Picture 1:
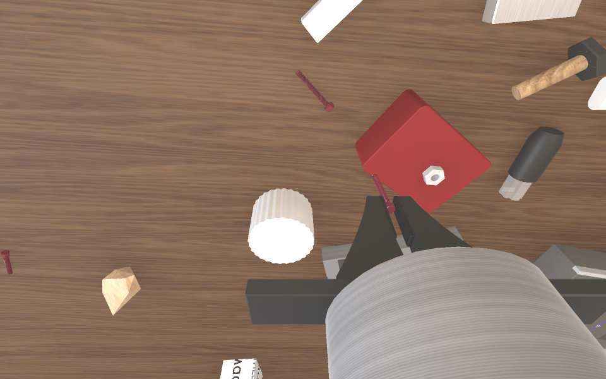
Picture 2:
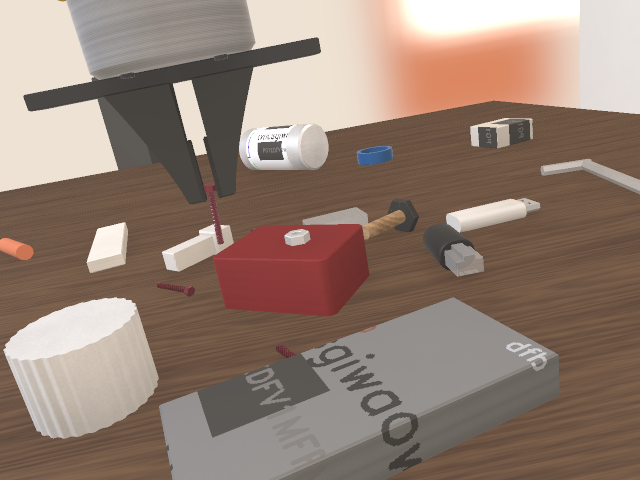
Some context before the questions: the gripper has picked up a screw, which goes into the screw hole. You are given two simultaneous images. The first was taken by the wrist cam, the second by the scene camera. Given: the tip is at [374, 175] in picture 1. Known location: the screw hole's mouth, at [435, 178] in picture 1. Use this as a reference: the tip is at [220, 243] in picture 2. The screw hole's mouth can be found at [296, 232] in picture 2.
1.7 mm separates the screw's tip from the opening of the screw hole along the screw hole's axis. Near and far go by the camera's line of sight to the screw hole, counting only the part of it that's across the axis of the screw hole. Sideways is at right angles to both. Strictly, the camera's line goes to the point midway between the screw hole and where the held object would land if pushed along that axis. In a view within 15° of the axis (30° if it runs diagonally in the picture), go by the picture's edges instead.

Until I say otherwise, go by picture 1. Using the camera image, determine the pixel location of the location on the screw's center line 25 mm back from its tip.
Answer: [389, 208]

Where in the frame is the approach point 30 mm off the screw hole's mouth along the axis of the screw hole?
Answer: [461, 216]

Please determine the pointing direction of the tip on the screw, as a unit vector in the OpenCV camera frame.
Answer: [-0.07, -0.62, 0.78]

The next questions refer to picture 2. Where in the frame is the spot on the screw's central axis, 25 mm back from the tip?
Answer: [210, 187]

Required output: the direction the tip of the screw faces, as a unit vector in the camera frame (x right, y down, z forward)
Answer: [0.12, 0.94, 0.33]

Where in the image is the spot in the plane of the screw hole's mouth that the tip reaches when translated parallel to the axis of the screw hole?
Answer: [221, 247]

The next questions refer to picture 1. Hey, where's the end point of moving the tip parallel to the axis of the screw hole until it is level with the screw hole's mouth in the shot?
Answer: [373, 173]

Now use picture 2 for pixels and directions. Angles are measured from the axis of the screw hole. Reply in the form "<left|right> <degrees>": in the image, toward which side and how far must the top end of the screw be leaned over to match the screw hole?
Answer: left 3

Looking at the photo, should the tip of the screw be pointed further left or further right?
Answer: It should be pointed further right.
